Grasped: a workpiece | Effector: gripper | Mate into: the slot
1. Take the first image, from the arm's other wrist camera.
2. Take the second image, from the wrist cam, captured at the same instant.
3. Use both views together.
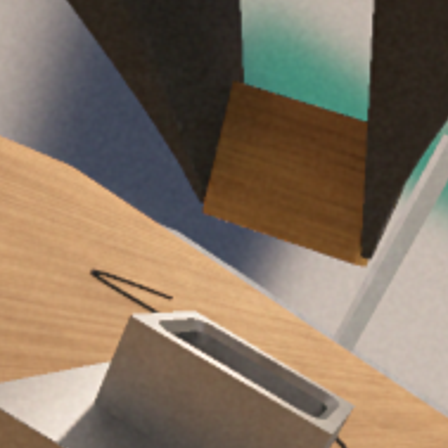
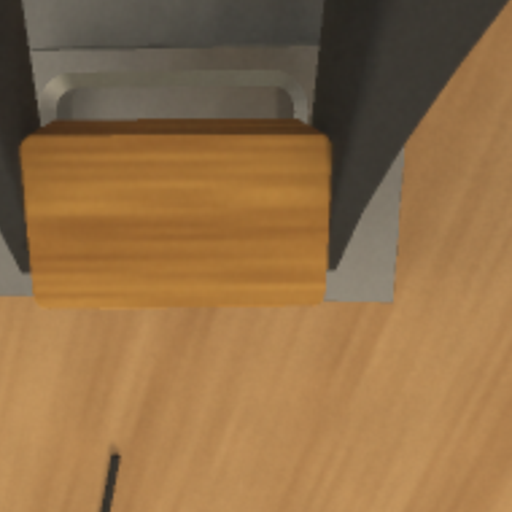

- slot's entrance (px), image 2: (172,167)
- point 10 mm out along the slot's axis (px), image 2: (159,177)
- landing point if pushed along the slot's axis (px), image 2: (209,167)
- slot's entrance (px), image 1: (254,365)
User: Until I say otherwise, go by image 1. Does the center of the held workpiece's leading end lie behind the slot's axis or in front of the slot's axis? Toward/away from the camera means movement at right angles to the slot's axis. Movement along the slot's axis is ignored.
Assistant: behind
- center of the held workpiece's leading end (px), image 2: (177,195)
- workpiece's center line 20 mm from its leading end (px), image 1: (319,131)
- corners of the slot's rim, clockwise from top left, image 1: (163,326), (203,321), (334,398), (315,416)
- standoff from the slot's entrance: 24.8 mm
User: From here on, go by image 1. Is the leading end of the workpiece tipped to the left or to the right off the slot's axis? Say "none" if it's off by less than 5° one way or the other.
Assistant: right
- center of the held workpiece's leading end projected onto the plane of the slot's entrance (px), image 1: (233,352)
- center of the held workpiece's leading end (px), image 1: (287,241)
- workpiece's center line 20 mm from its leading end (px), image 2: (178,220)
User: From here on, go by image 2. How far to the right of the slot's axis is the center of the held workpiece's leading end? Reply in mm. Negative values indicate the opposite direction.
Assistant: 5.2
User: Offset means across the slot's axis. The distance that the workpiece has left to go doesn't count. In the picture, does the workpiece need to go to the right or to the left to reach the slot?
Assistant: It needs to go to the left.
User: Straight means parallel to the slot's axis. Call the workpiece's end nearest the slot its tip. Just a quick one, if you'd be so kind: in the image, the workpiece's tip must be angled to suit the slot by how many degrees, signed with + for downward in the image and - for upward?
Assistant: -2°
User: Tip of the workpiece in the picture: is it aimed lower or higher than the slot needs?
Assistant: lower
